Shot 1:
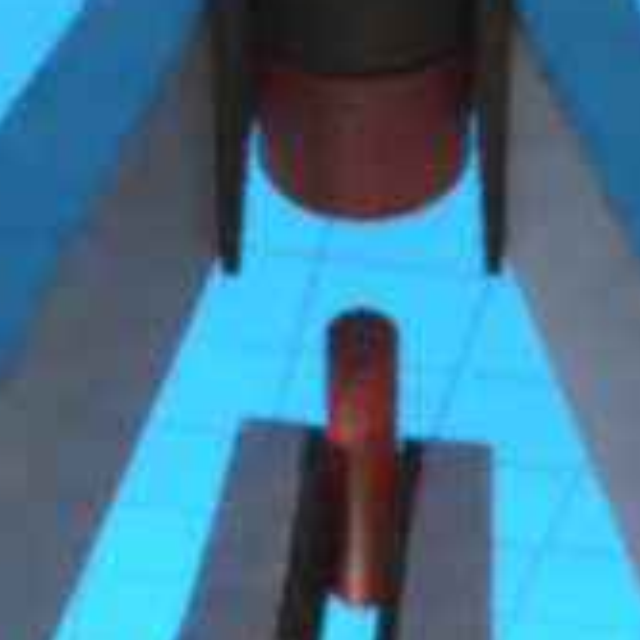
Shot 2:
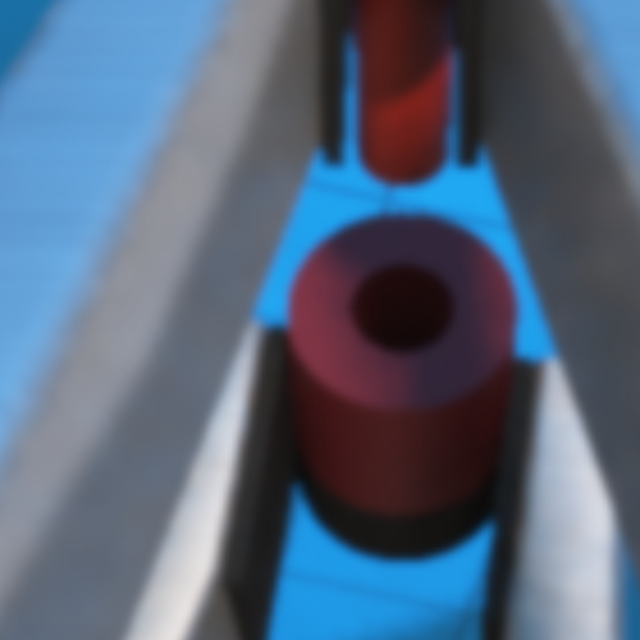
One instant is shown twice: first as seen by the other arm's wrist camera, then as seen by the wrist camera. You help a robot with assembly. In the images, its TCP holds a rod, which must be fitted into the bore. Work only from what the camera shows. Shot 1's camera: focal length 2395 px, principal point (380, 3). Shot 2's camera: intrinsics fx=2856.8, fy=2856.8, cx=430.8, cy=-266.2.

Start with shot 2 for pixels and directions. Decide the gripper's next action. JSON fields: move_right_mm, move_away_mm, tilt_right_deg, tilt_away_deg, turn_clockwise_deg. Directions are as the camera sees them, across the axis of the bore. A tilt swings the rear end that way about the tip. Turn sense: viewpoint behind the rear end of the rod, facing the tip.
{"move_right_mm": -0.1, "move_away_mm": 1.5, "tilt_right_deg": 0, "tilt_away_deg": 0, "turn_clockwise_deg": 0}
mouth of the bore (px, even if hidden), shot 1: (364, 142)
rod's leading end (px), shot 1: (361, 336)
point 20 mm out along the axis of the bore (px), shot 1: (365, 305)
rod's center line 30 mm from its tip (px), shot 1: (363, 541)
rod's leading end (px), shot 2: (403, 148)
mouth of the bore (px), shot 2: (402, 307)
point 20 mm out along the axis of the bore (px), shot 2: (402, 150)
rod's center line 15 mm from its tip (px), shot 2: (402, 13)
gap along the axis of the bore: 22.3 mm
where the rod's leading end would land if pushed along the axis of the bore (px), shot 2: (403, 325)
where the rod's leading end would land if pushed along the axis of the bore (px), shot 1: (359, 155)
